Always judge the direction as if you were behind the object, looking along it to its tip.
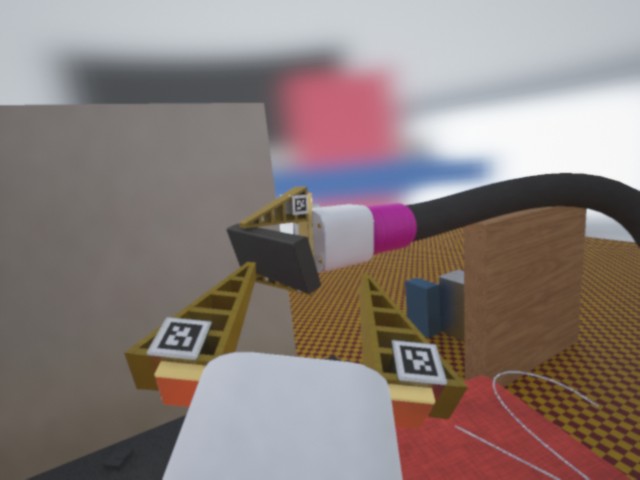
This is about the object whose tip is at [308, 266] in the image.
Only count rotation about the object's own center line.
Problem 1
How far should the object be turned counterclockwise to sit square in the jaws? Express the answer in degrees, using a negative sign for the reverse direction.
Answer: 16
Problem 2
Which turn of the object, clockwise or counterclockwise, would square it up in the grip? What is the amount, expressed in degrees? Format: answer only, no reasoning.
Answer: 16° counterclockwise
